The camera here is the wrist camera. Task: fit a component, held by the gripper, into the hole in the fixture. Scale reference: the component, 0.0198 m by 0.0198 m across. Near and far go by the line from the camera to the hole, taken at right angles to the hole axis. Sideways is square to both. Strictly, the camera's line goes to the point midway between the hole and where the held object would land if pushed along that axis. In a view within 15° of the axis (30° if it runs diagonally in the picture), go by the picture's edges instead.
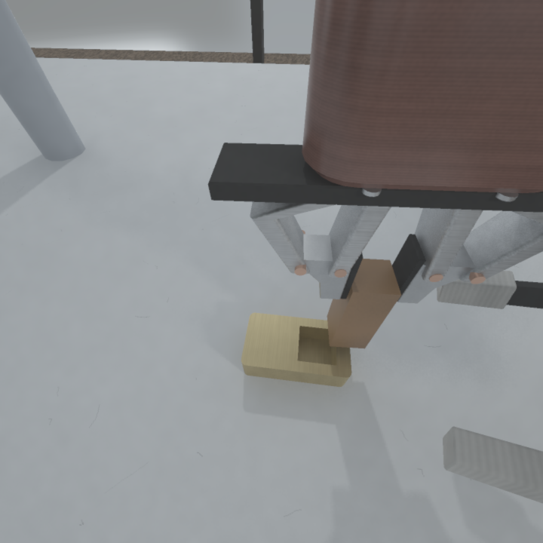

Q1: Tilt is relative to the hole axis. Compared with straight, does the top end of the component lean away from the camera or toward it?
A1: away

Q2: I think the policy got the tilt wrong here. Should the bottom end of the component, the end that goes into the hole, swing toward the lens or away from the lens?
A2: away

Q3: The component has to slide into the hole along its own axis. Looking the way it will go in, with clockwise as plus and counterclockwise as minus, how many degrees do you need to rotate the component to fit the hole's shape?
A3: +3.3°

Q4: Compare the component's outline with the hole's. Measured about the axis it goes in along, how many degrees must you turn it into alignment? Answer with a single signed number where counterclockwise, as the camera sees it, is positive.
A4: -3.3 degrees

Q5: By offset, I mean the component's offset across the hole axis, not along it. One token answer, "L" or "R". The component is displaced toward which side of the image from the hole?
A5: R

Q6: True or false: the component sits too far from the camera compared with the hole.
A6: True

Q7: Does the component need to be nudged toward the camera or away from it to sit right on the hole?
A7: Toward it

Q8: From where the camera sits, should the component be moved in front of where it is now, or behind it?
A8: in front
